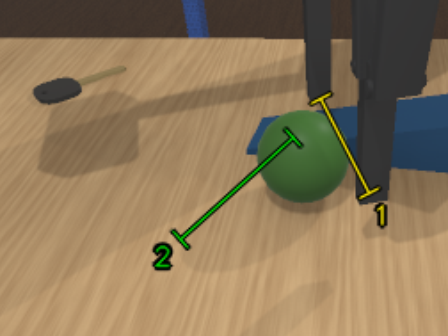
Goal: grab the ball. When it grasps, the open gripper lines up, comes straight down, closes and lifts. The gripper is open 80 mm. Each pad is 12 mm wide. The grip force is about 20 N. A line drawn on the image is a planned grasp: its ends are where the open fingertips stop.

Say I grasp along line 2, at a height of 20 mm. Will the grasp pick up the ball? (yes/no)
no
